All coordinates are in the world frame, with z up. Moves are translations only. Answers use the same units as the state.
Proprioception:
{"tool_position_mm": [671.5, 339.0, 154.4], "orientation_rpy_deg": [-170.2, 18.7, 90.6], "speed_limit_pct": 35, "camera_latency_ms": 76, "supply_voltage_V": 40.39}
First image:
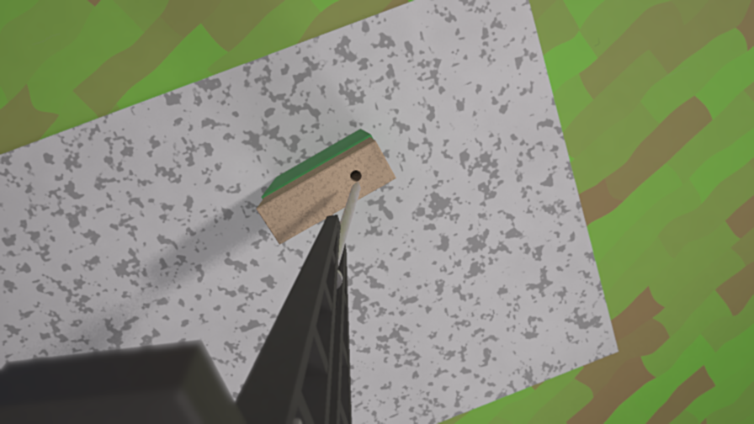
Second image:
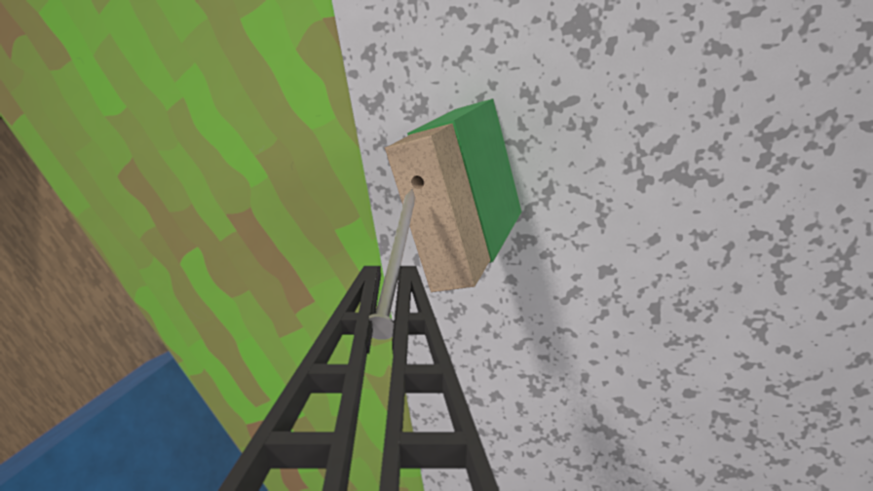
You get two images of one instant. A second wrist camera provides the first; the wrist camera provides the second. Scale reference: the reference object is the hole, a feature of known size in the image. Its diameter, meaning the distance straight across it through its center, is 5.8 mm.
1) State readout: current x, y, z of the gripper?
[671.5, 339.0, 154.4]
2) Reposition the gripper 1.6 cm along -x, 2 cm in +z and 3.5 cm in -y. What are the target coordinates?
[655.5, 304.0, 174.4]
